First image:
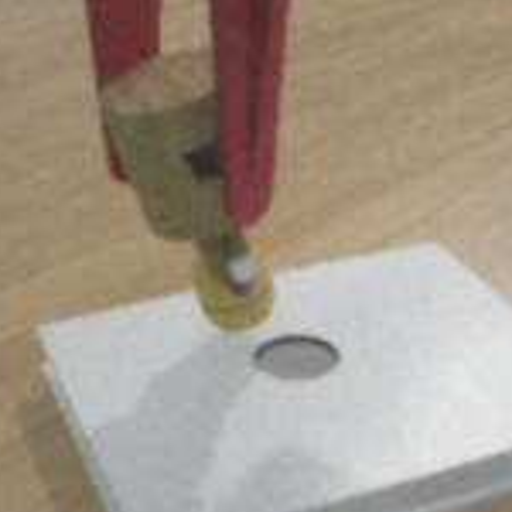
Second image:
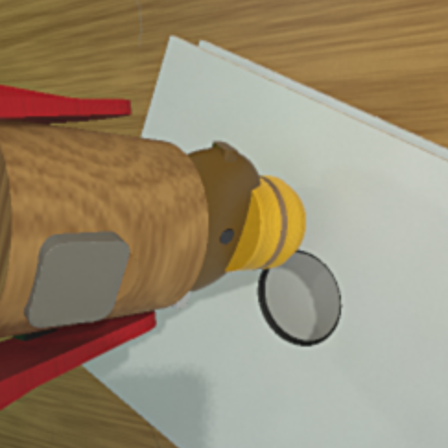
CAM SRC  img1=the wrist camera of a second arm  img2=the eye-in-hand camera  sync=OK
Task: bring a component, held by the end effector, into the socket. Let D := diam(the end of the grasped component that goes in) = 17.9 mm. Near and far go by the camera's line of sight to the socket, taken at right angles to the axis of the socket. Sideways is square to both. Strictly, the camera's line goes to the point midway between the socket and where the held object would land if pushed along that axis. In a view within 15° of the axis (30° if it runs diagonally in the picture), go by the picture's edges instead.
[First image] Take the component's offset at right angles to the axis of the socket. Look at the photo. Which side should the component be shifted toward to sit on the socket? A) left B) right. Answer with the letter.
B
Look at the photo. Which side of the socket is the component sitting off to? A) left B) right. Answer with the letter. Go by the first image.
A
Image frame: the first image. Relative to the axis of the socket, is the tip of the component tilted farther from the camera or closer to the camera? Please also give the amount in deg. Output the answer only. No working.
Farther, 5°
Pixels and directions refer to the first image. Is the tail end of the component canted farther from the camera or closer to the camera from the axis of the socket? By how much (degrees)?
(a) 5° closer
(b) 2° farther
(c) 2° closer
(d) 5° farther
a
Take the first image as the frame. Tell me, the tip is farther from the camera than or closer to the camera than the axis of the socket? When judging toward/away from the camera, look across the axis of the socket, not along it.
Farther
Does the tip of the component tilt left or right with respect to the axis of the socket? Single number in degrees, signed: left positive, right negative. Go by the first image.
-13
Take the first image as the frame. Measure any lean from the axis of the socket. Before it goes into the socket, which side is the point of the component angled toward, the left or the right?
It's angled toward the right.
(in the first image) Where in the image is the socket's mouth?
(297, 357)
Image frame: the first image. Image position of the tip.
(242, 313)
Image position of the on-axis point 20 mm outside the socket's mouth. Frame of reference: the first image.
(296, 279)
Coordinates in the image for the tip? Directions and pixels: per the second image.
(278, 221)
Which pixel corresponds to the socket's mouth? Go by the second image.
(297, 298)
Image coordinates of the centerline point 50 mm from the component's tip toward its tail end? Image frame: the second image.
(36, 225)
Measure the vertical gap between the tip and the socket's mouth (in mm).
5.4 mm
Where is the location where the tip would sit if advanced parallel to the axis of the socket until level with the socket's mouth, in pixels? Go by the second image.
(292, 217)
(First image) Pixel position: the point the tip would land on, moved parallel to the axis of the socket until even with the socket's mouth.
(243, 333)
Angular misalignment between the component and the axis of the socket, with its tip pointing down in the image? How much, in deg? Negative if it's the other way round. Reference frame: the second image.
10
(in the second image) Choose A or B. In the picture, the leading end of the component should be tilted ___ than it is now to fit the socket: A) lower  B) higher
B
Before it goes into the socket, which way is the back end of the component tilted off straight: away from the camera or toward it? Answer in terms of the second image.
The back end is tilted 10° away from the camera.
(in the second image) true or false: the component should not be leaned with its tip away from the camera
false
